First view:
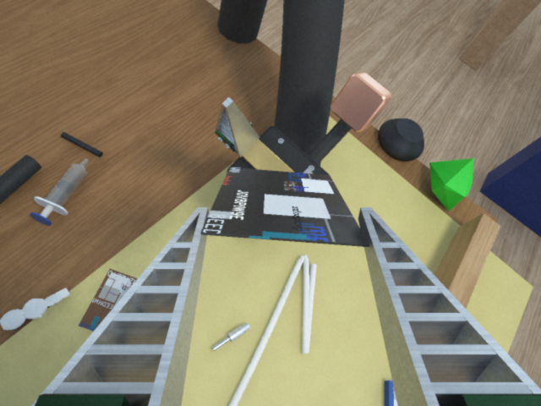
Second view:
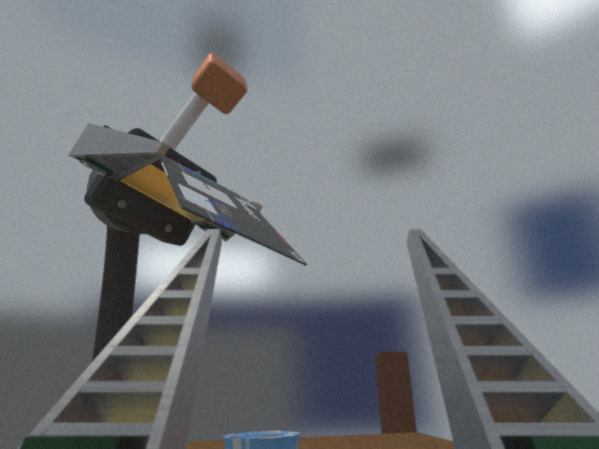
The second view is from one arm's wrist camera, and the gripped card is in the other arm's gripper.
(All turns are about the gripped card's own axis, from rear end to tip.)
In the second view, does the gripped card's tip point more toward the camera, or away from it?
Toward
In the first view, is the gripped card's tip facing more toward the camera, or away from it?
Away
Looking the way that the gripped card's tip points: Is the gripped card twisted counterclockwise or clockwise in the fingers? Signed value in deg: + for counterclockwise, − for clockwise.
-5
